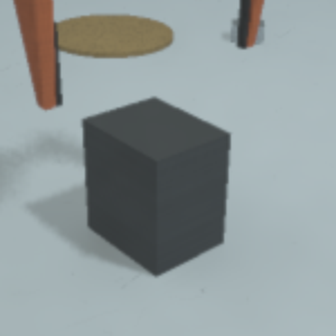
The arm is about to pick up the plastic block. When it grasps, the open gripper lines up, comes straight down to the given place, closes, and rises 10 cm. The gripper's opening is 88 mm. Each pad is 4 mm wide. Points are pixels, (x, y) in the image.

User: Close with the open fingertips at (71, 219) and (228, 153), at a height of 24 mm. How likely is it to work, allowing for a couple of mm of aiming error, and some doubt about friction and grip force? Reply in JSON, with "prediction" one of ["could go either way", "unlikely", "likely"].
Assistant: {"prediction": "likely"}
